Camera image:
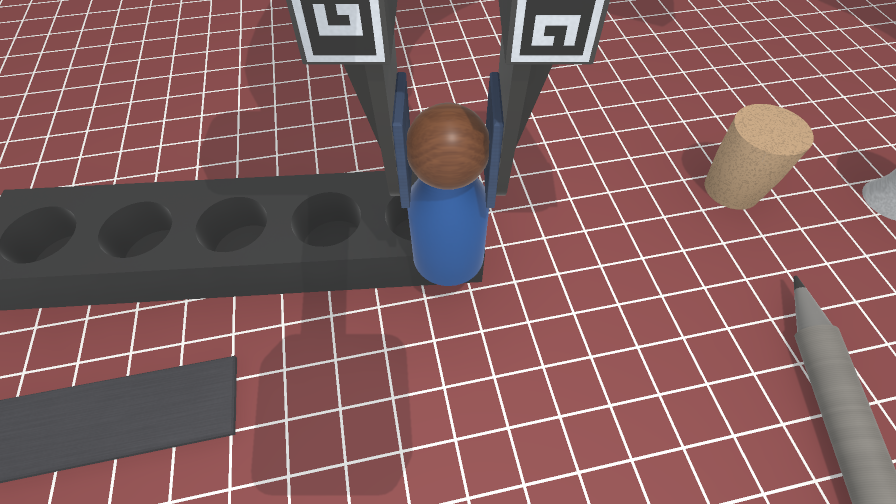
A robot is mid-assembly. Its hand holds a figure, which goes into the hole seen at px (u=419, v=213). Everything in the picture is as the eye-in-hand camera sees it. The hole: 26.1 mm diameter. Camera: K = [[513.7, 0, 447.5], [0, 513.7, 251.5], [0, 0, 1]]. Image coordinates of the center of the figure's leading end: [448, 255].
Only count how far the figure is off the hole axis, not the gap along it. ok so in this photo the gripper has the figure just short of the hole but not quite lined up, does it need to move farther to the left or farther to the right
farther to the left

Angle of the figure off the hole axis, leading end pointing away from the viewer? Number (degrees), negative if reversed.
3

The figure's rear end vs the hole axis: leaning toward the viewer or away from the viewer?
toward

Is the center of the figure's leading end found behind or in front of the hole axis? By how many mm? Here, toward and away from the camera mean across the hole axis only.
in front, 20 mm

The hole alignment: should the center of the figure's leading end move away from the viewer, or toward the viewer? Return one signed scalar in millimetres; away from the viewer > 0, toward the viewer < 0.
20

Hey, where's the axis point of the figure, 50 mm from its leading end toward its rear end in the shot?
[448, 160]

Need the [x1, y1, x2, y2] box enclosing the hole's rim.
[385, 187, 453, 241]

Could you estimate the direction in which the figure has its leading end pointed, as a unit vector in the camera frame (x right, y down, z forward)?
[0.00, 0.52, 0.85]

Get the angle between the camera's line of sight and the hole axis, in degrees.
39°

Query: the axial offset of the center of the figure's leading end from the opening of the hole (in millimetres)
1 mm

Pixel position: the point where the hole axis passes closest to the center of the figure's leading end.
[419, 211]

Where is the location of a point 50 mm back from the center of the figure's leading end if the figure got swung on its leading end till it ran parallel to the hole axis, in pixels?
[449, 153]
